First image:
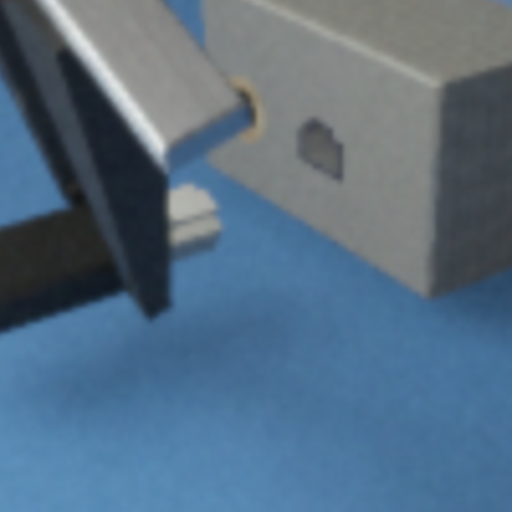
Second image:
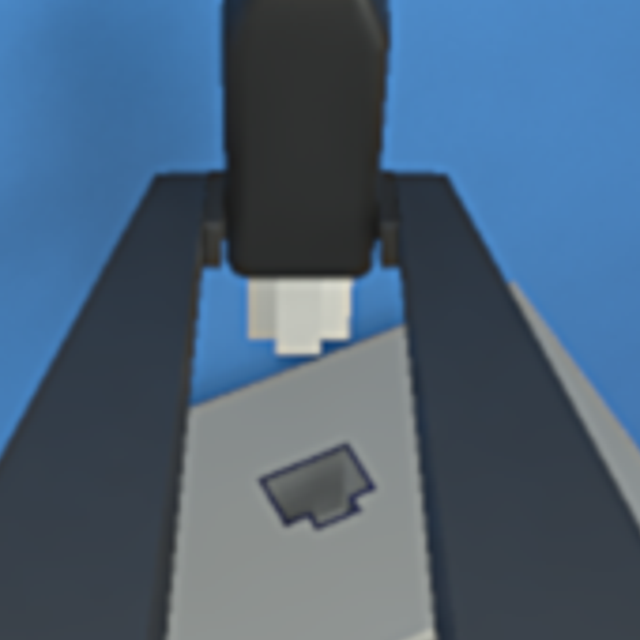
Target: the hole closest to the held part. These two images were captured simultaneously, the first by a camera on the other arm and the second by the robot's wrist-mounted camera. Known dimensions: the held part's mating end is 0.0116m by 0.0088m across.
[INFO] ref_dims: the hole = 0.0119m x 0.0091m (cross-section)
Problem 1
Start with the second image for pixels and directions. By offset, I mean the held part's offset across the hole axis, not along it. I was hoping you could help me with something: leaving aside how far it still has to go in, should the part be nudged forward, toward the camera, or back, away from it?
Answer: forward

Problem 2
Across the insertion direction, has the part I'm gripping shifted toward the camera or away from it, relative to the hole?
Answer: It has shifted away from the camera.

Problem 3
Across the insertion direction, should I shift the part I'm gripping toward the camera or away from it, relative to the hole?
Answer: I should shift it toward the camera.

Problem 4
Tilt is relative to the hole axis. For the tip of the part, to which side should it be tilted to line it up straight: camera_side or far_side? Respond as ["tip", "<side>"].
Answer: ["tip", "camera_side"]

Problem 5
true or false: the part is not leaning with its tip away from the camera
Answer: false

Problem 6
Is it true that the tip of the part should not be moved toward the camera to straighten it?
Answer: No

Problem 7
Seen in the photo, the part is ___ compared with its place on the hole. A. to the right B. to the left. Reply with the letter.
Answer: B

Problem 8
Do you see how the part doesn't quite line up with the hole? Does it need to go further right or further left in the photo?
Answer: It needs to go further right.

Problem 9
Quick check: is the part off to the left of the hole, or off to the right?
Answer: It's off to the left.

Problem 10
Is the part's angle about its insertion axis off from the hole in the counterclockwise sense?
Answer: No.

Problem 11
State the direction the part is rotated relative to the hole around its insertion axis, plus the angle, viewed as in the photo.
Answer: clockwise, 26°

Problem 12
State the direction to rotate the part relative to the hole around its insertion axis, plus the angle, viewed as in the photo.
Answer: counterclockwise, 26°
